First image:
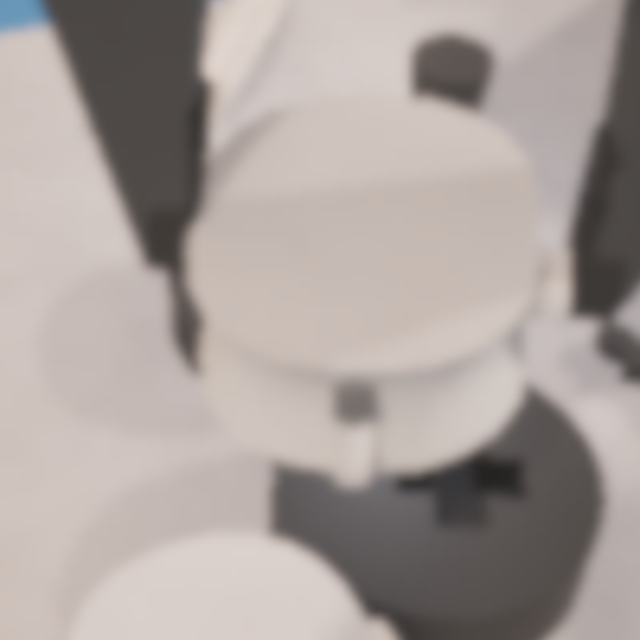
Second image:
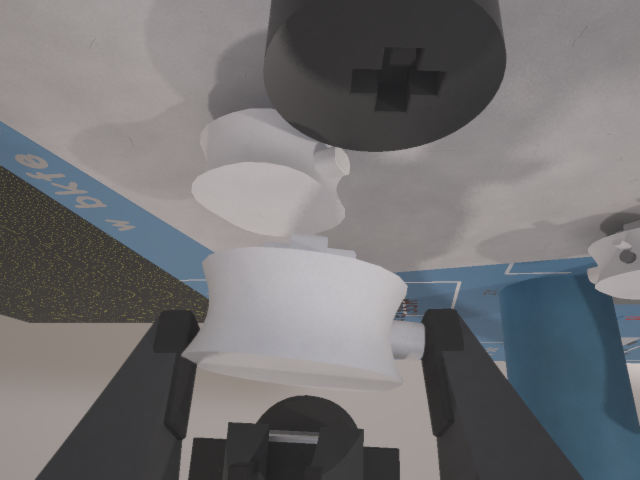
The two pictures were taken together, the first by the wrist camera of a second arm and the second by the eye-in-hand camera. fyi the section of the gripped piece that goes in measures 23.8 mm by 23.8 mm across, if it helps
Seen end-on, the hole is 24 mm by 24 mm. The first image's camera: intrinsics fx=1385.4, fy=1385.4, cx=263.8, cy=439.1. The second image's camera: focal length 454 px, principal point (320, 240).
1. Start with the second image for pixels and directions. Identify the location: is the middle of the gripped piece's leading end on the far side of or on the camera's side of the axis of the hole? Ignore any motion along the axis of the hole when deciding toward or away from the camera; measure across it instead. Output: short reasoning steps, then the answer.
The second image: leading end at (309, 251), hole at (396, 83)
The first image: leading end at (362, 371), hole at (459, 474)
Let g be the gap along the axis, d the offset away from the second image's camera, and s the offset to the right in the second image
s ≈ -22.0 mm
In the second image it looks 39.8 mm out along the axis: 0.75 g + 0.66 d + 0.07 s = 39.8
In the first image it looks 12.8 mm out along the axis: 0.63 g - 0.75 d + 0.18 s = 12.8
Solving: g = 43.0 mm, d = 13.8 mm
Answer: Far side
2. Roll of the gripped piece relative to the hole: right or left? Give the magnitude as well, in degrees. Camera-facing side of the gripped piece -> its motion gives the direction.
2° right
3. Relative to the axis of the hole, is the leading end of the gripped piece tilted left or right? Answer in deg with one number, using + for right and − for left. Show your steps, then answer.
Leading end at (309, 251)
30 mm back along its center line: (294, 369)
If it were straight, that would be at (303, 370)
The difference has a component of 8.7 px left
At about 4.2 px/mm, that's 8.7 / 4.2 = 2.1 mm
Its rear end leans asin(2.1 / 30) = 4° that way, so its leading end points right
Answer: 4
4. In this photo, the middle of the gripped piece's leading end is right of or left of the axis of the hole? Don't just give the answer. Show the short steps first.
Leading end at (309, 251), hole at (396, 83)
Gap along the axis ≈ 43.1 mm
Pushed straight in, it lands at (317, 117)
Its miss has a component of 78.1 px left
Scale that way ≈ 3.55 px/mm
Offset = 78.1 / 3.55 = 22.0 mm
Answer: Left
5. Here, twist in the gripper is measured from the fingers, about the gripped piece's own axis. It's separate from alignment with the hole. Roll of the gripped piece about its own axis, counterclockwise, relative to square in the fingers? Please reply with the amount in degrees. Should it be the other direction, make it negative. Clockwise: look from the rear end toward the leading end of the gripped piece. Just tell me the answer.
0
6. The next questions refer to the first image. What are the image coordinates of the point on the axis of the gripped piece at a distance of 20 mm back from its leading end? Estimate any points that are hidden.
(363, 279)
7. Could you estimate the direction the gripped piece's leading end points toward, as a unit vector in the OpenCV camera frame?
[0.05, 0.64, 0.76]
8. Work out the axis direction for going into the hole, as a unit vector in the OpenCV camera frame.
[-0.02, 0.64, 0.77]
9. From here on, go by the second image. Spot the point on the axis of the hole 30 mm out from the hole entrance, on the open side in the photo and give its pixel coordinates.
(399, 182)
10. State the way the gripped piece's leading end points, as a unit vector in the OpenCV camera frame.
[0.11, -0.92, 0.38]
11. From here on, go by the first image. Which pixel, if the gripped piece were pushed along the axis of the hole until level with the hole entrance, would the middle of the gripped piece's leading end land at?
(345, 532)
